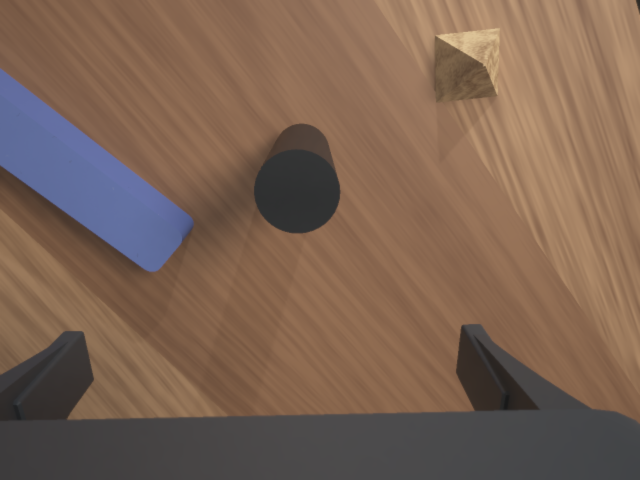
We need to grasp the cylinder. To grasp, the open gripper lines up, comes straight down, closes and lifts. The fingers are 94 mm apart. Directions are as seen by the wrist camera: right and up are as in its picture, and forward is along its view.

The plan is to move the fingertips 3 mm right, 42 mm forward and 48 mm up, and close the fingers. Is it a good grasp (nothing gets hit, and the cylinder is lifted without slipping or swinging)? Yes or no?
Yes

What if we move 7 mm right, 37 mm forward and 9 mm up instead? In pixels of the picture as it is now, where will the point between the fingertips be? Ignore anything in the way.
(305, 298)

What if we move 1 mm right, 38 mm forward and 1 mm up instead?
(290, 322)
